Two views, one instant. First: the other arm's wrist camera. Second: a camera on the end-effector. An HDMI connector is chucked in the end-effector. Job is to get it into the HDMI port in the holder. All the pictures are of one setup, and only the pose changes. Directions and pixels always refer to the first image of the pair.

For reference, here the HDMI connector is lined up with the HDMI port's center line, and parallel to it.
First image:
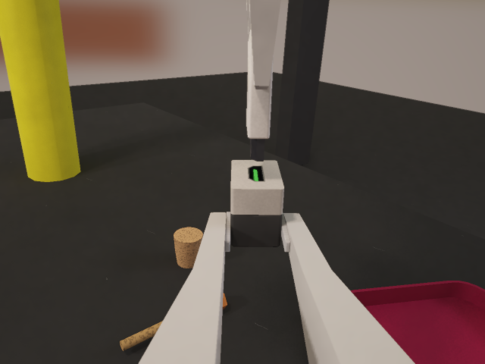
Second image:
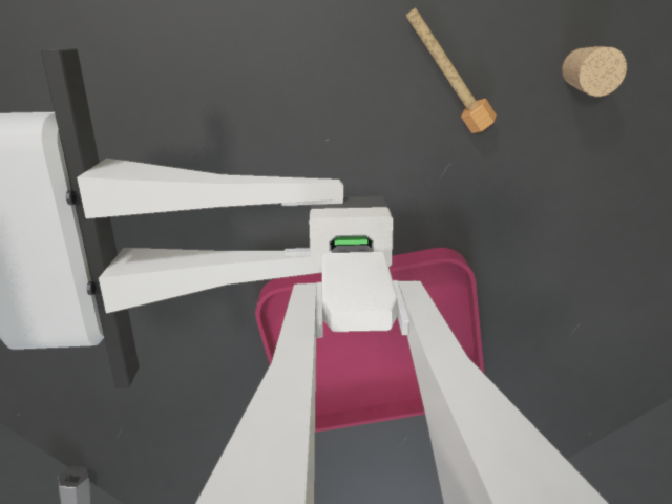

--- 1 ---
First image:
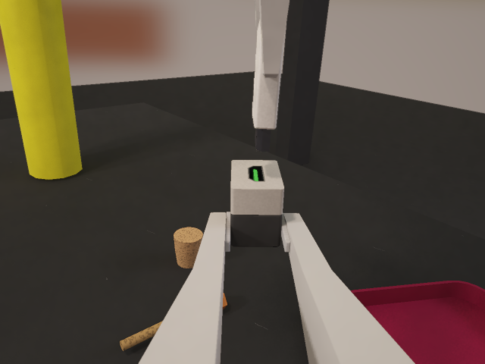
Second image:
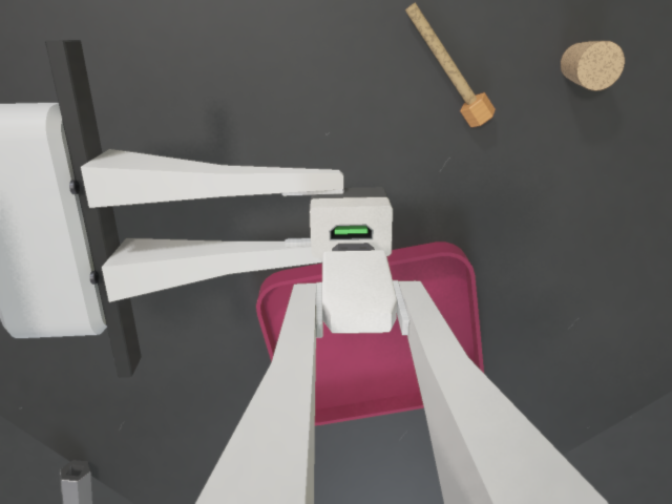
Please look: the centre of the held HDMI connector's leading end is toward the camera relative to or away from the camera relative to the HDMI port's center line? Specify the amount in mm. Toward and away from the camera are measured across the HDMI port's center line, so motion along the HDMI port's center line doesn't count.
away, 0.1 mm

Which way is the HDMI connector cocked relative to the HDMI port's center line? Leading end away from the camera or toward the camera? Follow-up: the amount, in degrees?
away, 0.3°
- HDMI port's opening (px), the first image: (255, 173)
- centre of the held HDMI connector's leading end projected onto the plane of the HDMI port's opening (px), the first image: (260, 173)
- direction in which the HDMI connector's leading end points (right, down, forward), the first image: [-0.05, 0.91, 0.41]
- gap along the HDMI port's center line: 10.9 mm

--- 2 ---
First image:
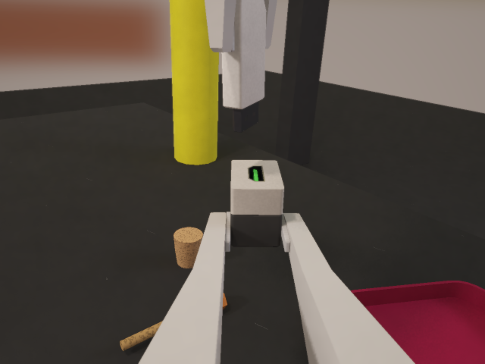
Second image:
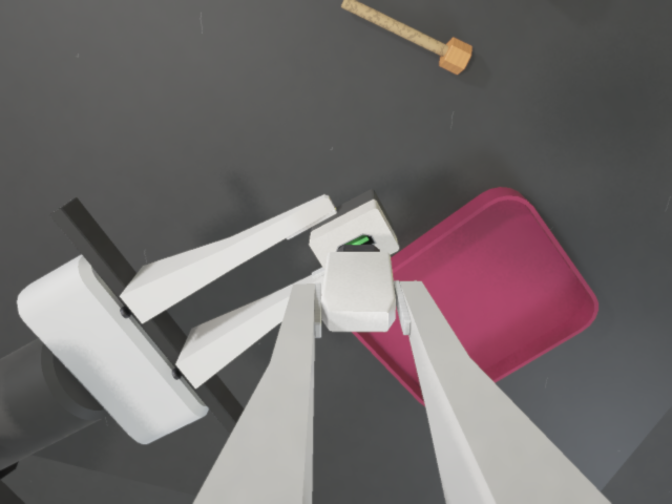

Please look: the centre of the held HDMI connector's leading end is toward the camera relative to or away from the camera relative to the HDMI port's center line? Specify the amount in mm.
away, 3.5 mm

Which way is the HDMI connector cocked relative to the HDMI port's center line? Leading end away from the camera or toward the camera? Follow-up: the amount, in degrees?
away, 1.6°
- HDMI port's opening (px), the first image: (255, 173)
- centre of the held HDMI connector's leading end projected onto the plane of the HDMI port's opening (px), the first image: (243, 169)
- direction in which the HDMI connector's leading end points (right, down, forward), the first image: [0.00, 0.90, 0.43]
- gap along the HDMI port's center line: 16.9 mm

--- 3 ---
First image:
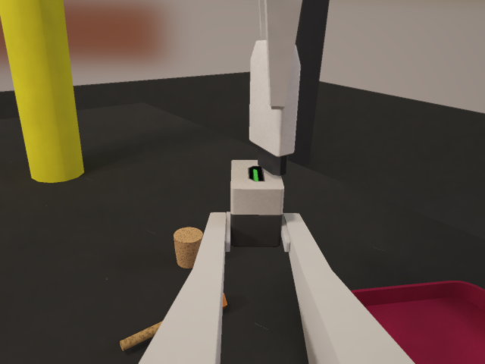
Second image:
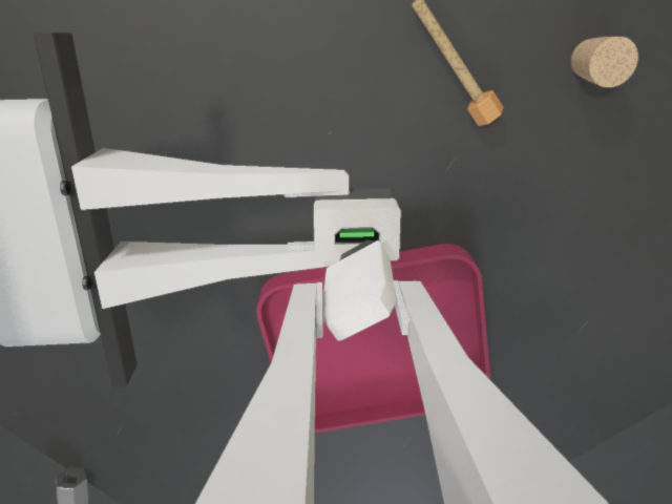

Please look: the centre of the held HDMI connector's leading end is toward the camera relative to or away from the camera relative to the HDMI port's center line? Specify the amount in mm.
away, 0.5 mm

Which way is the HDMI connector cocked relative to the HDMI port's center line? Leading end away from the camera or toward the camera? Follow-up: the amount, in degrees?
away, 3.3°
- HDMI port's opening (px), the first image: (255, 173)
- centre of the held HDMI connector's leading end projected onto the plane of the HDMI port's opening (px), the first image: (269, 173)
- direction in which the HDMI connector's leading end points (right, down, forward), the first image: [-0.01, 0.89, 0.46]
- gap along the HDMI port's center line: 1.8 mm
